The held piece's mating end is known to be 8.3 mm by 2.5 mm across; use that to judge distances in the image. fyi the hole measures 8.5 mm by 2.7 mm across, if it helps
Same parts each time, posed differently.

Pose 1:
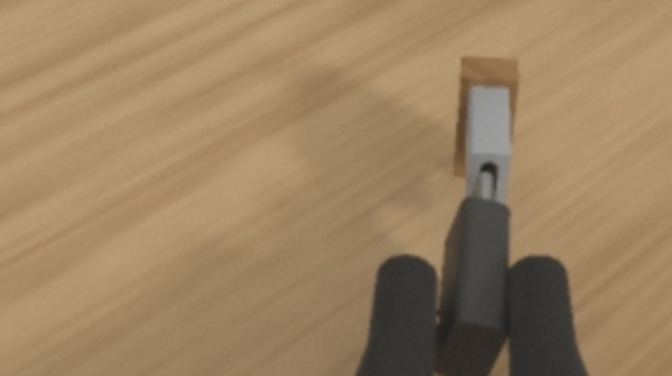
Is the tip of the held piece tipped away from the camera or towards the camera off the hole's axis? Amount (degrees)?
0.2° away
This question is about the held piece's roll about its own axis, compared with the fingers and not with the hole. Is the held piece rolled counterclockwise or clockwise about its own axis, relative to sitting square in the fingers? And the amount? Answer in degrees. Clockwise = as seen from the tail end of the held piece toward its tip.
16.6° clockwise
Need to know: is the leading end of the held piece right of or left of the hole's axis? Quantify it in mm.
1.3 mm left
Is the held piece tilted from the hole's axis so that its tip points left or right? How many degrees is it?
2.3° right
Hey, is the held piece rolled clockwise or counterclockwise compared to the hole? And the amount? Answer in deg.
12.8° clockwise
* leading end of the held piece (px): [478, 191]

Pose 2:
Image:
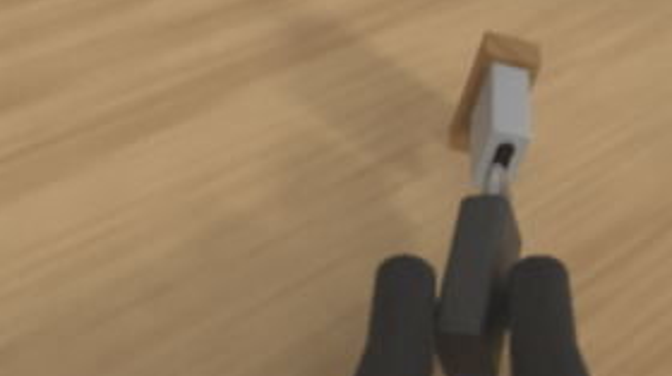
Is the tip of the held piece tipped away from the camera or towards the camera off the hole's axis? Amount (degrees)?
4.8° towards
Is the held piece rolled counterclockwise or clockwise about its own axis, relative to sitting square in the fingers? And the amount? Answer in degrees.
13.1° counterclockwise
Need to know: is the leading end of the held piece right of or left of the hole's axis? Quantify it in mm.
0.0 mm
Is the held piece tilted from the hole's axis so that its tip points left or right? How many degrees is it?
9.3° right
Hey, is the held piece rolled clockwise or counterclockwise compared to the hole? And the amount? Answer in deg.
28.7° counterclockwise
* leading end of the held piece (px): [500, 182]

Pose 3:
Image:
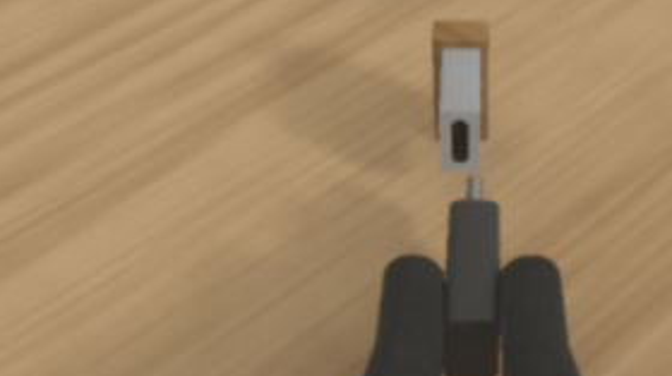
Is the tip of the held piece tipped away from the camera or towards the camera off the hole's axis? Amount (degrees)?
2.3° away
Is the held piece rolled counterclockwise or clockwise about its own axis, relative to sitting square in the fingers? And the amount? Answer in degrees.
0.0°
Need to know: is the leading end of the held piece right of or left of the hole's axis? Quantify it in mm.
2.3 mm right
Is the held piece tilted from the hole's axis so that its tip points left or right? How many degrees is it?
1.1° right
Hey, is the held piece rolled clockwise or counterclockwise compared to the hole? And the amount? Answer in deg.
0.0°
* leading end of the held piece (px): [475, 195]

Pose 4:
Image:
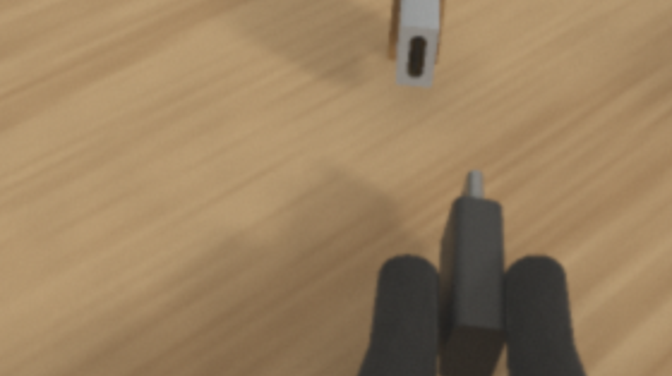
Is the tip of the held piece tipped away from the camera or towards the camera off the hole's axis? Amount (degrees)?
0.0°
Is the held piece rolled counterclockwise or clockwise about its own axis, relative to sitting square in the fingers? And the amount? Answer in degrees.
12.7° clockwise
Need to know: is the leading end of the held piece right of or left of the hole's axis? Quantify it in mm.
8.5 mm right
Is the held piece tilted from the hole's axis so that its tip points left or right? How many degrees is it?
0.0°
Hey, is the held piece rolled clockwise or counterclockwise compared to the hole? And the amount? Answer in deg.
5.7° clockwise
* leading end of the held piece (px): [470, 189]

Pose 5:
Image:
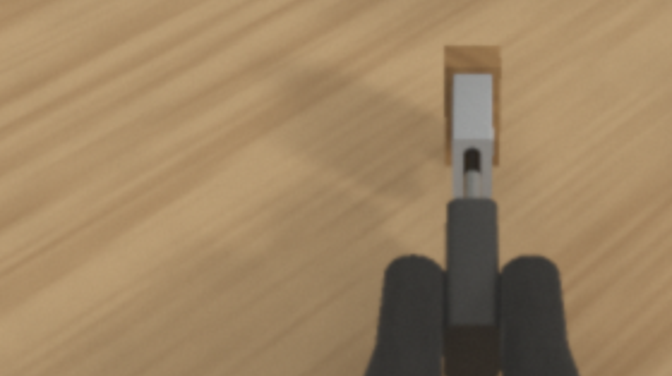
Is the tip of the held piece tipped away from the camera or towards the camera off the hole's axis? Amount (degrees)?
0.0°
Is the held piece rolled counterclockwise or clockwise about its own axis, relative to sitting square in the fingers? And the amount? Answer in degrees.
0.0°
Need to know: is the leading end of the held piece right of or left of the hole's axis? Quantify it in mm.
0.0 mm
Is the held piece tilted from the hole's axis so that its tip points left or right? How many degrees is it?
0.0°
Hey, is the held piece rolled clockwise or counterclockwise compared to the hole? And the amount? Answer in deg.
0.0°
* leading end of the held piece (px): [472, 191]

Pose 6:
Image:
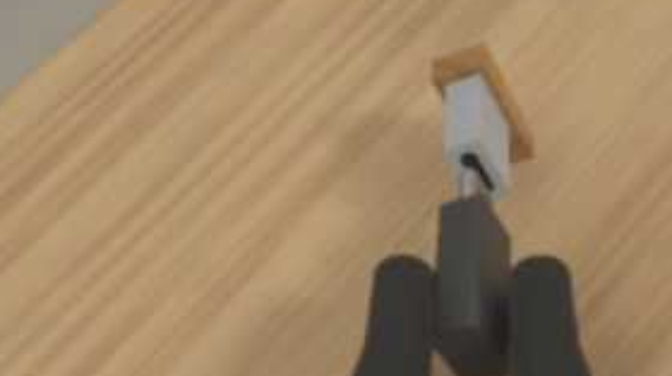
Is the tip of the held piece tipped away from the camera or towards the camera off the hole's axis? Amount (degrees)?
3.0° towards
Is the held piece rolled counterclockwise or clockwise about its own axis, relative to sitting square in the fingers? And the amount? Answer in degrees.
24.5° counterclockwise
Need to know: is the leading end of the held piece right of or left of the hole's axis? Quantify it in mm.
0.0 mm
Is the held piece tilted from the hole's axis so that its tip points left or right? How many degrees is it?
1.5° right
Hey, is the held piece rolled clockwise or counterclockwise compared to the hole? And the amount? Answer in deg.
0.9° counterclockwise
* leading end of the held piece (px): [477, 186]

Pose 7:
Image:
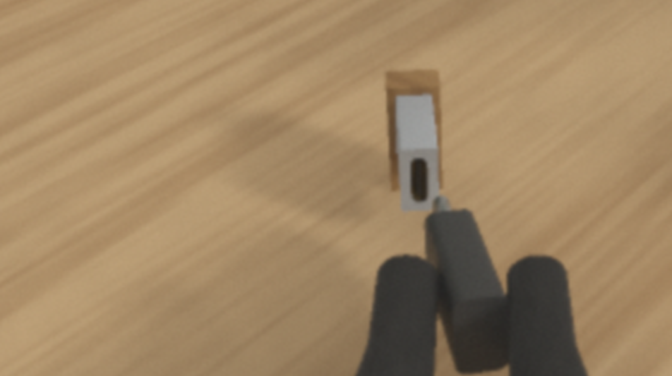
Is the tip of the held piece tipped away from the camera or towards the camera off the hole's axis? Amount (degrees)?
7.7° away
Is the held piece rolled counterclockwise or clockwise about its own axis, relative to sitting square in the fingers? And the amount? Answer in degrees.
1.4° counterclockwise
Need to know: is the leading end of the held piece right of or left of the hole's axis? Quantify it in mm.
2.7 mm right
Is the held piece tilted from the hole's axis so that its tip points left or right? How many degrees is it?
6.5° left
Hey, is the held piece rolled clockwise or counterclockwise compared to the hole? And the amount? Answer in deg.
0.2° counterclockwise
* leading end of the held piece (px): [441, 219]
